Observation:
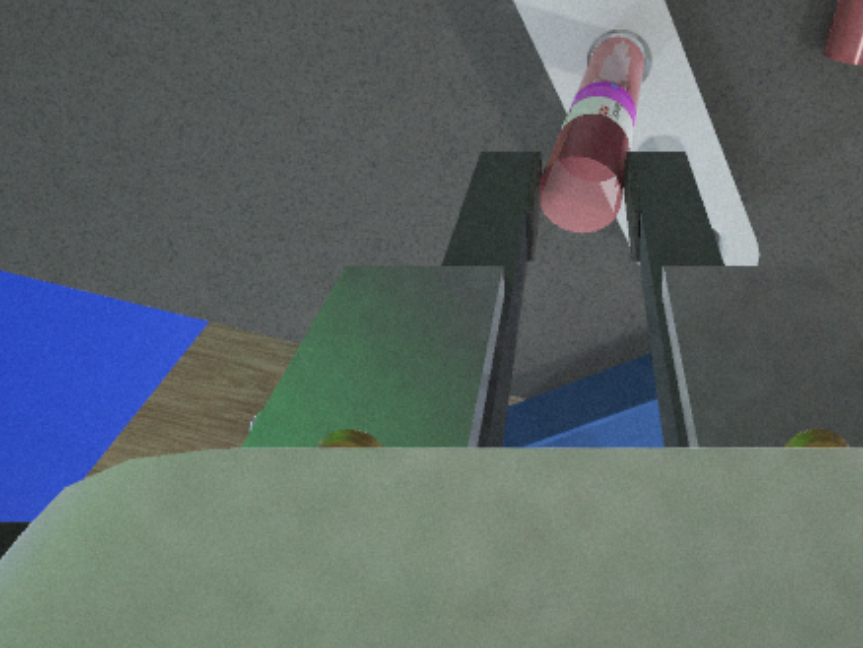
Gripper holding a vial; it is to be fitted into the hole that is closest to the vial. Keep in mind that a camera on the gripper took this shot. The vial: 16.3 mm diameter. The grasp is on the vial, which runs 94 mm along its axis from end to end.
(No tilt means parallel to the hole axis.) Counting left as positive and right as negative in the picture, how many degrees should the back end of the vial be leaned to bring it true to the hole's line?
-7.0°

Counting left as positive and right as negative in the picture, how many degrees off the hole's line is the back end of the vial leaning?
7.0°
